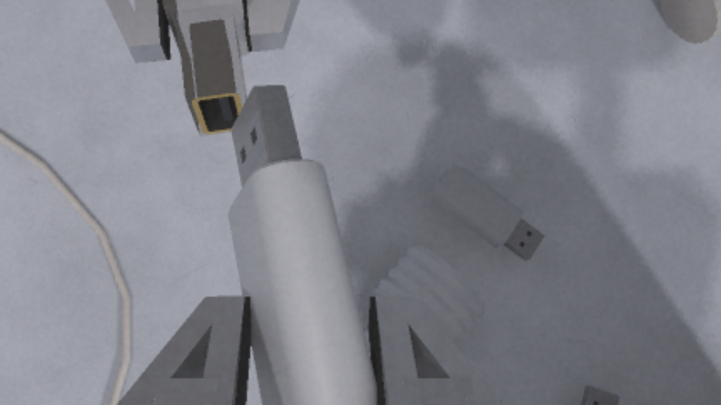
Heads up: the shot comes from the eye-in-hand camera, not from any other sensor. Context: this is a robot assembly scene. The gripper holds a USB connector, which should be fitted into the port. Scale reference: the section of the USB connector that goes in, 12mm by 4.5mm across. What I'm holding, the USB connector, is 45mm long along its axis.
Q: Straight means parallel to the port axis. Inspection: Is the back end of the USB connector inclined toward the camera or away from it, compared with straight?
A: The back end is inclined 5° toward the camera.

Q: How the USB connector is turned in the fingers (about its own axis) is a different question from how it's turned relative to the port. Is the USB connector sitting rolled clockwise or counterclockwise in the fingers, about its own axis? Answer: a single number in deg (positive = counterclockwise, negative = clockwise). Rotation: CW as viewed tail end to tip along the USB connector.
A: -19

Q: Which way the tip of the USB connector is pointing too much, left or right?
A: It points too much to the left.

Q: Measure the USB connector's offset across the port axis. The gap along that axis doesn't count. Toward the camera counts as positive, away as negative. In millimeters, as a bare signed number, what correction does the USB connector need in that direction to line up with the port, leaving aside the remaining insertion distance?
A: -8.7

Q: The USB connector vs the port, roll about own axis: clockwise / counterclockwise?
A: clockwise

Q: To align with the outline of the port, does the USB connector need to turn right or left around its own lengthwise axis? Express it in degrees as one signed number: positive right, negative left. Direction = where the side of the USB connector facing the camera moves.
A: -20

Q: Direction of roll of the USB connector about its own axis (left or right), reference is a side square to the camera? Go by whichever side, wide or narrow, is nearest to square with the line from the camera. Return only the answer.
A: right

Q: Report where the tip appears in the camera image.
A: x=257, y=107

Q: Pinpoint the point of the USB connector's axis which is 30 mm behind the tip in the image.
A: x=302, y=326

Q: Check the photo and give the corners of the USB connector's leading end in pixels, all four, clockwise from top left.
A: x=252, y=84, x=286, y=84, x=260, y=128, x=230, y=129

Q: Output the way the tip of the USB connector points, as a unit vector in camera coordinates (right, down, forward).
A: [-0.20, -0.89, 0.41]

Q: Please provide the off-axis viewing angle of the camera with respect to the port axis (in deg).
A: 68°

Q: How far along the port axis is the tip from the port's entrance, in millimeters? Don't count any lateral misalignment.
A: 3.3 mm

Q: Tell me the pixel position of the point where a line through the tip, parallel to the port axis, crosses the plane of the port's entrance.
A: x=253, y=85

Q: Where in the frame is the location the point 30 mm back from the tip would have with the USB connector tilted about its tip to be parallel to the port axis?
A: x=289, y=332

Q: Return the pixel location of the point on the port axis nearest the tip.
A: x=222, y=135
